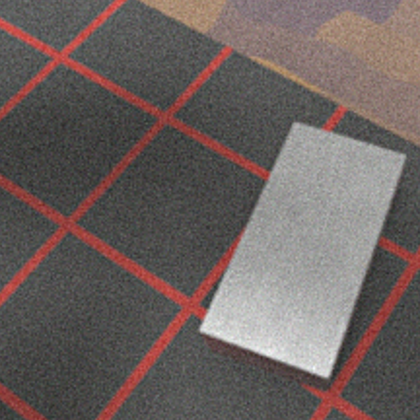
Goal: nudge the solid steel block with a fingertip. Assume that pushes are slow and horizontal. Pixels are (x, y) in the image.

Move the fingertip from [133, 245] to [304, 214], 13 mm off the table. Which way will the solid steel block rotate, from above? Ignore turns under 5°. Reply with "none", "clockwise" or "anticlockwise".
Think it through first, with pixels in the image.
In the image, it goes mostly right.
The center of mass is at [309, 251].
The push's line passes above the center of mass.
Pushing right, above the center of mass, turns it clockwise.
Answer: clockwise
